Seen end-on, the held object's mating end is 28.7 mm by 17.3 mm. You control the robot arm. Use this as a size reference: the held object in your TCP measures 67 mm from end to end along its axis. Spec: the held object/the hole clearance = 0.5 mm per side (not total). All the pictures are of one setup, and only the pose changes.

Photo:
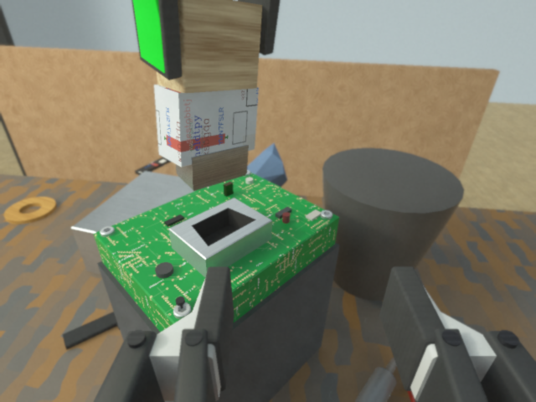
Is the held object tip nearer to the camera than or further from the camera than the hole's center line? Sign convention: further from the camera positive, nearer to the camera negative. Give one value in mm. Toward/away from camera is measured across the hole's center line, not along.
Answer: -2.5
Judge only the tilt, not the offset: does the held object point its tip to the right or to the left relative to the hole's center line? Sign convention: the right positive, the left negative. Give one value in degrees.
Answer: -4
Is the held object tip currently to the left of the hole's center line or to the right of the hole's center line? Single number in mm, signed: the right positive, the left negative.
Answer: -4.1

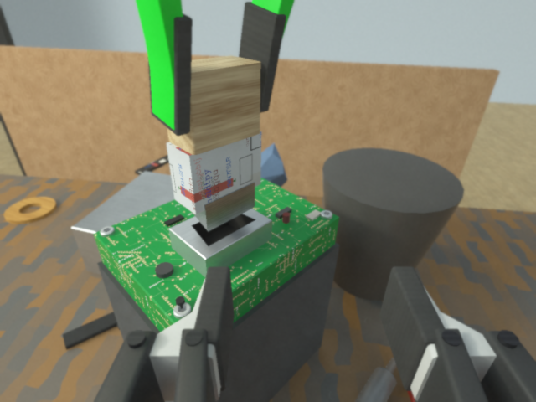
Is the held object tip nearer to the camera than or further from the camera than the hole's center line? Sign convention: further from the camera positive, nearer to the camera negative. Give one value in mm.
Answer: 0.0
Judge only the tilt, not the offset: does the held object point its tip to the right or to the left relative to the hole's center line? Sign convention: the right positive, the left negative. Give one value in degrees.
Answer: 0
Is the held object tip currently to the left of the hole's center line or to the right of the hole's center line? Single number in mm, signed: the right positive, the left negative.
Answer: 0.0

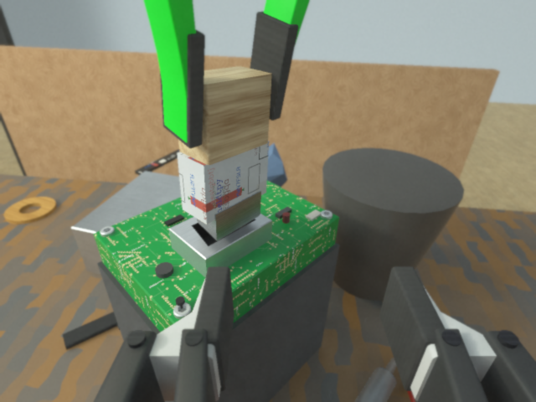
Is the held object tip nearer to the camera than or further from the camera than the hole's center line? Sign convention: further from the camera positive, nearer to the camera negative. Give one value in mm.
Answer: -3.1
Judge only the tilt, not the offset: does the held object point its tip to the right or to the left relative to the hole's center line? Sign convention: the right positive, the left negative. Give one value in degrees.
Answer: -2
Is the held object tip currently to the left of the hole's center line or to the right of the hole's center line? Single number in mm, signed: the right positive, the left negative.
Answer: 2.6
